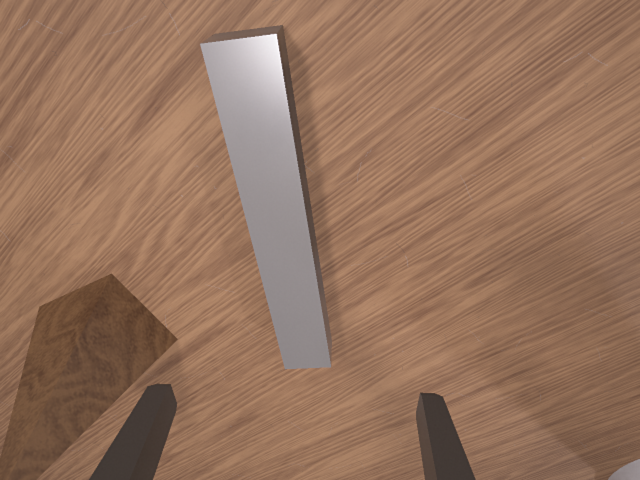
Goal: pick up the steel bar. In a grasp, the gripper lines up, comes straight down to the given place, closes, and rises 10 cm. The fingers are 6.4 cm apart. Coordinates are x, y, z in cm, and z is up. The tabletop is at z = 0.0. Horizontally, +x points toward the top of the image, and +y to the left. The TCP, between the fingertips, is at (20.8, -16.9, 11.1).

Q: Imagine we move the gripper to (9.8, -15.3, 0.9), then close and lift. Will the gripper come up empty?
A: Yes.
